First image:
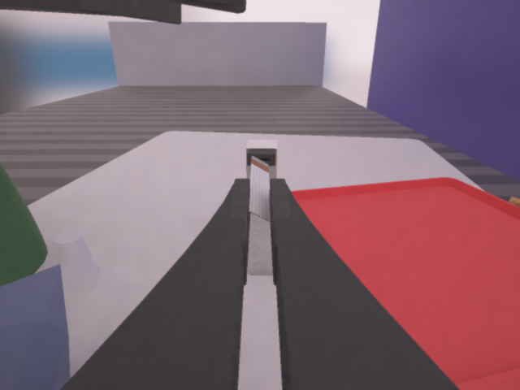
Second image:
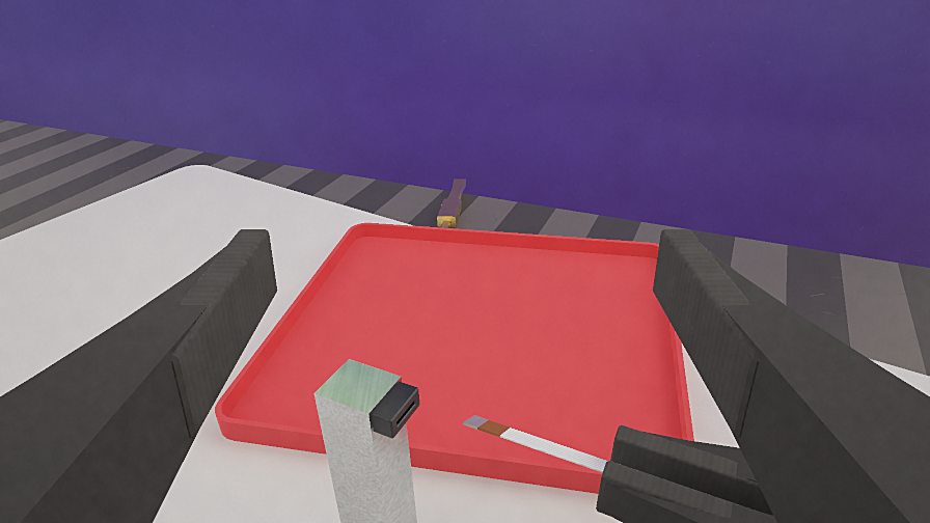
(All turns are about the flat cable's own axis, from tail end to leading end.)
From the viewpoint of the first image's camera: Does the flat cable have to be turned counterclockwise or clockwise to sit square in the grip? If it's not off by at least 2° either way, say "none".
counterclockwise
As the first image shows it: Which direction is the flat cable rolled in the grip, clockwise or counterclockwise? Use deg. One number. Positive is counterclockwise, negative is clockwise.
-30
